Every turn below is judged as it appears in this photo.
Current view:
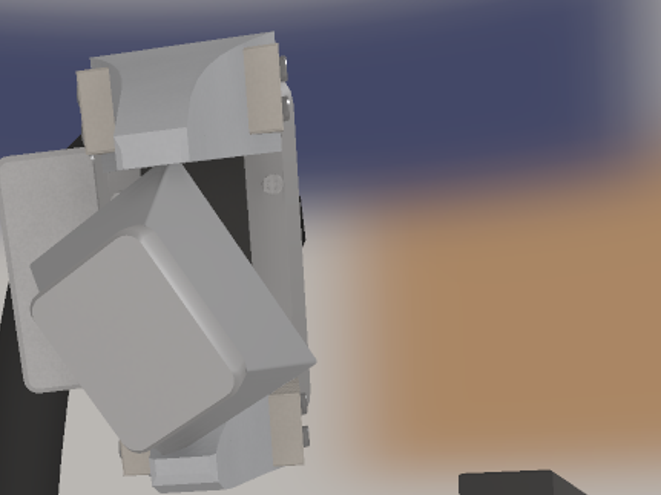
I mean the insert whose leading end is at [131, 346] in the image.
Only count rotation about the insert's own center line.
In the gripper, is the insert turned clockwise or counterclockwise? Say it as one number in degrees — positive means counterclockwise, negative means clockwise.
+30
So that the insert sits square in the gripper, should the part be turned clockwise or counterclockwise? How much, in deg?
30 deg clockwise
